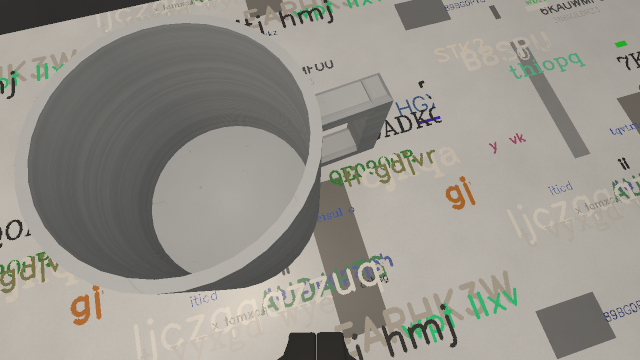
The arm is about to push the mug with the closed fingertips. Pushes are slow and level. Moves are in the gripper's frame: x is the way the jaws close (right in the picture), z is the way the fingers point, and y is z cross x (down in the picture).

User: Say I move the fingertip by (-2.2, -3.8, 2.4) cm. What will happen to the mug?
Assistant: It slides along with almost no turn.

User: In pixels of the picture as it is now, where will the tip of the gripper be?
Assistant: (266, 244)

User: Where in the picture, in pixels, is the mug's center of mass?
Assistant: (230, 177)
